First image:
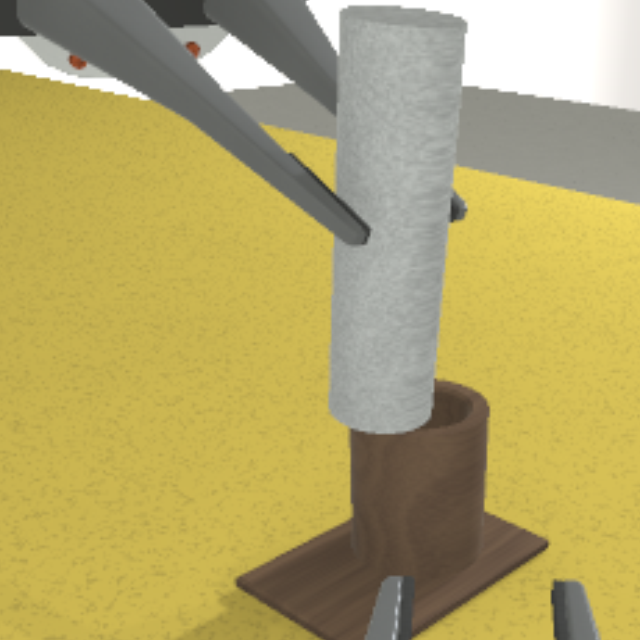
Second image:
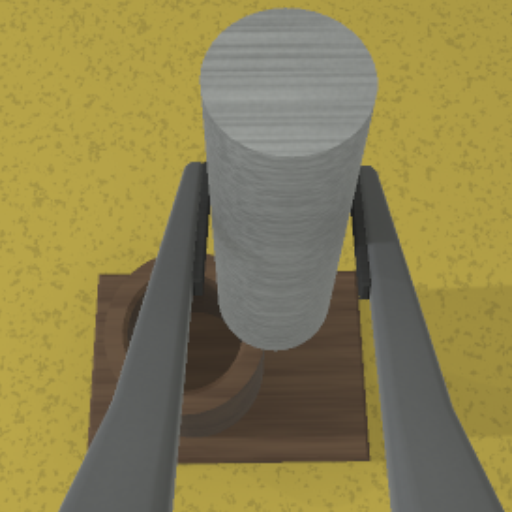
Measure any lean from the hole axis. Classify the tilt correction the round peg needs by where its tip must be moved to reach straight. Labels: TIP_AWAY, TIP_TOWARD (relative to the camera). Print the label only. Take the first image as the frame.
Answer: TIP_TOWARD
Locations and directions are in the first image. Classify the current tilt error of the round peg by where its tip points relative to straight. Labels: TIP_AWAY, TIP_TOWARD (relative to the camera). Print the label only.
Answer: TIP_AWAY
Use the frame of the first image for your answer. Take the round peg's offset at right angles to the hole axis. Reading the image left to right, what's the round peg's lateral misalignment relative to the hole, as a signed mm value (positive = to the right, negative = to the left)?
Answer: -10.1 mm
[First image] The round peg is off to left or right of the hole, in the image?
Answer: Left
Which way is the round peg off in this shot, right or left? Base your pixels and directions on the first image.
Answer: It's off to the left.
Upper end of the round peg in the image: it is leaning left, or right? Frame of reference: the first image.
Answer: right
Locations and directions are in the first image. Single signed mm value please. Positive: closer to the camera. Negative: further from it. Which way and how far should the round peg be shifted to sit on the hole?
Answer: -19.1
